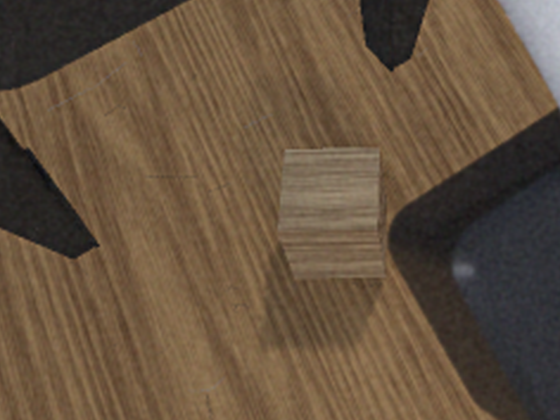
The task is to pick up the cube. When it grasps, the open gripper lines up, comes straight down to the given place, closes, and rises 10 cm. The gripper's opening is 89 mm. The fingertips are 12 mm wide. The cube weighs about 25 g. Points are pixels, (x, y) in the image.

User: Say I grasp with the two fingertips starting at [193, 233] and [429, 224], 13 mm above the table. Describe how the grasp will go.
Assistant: It's held firmly, and lifts cleanly.
